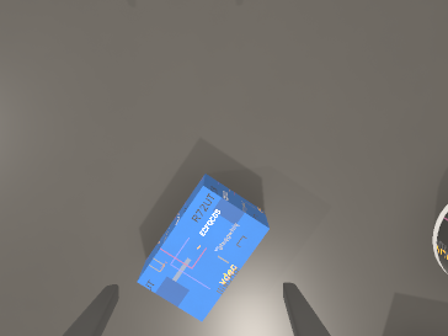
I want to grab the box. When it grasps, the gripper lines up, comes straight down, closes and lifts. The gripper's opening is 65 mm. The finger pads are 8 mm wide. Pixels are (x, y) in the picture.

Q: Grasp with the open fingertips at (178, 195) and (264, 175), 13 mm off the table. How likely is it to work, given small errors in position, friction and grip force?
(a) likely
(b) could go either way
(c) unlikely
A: c
